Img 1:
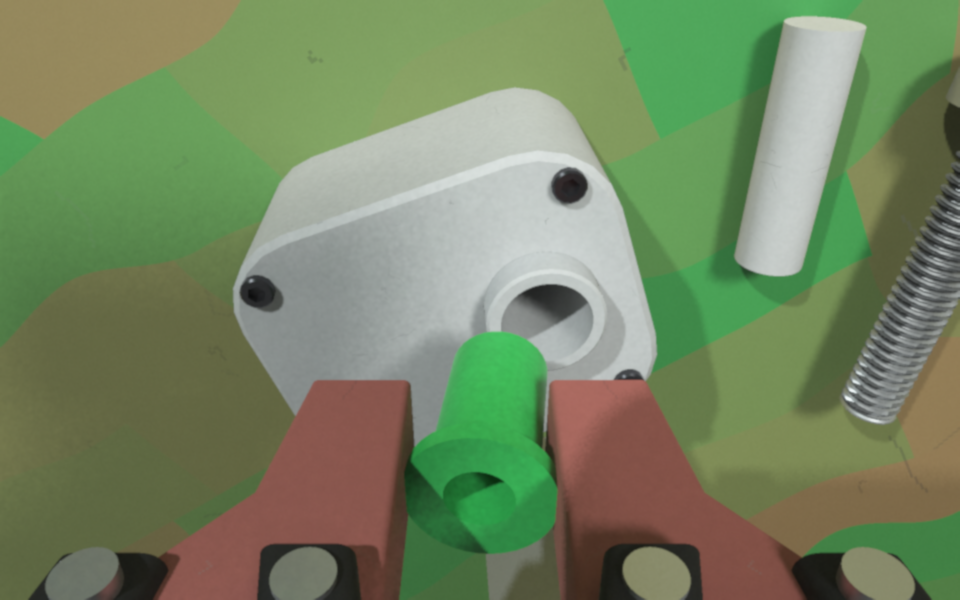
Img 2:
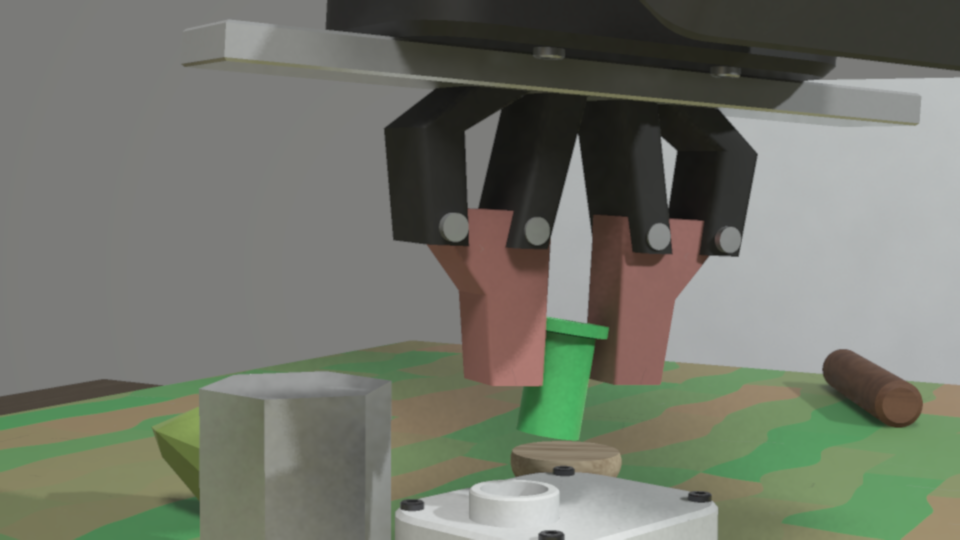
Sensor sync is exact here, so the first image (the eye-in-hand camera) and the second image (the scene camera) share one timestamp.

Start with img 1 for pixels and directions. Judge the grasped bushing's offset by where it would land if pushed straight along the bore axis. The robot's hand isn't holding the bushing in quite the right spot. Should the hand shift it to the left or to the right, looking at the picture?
It should shift it to the right.
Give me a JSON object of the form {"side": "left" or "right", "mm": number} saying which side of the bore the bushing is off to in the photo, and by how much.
{"side": "left", "mm": 6.7}
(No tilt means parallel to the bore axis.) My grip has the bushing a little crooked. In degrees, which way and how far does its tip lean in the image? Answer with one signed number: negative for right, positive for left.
-10°
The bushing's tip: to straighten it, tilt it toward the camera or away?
Toward, by 2°.
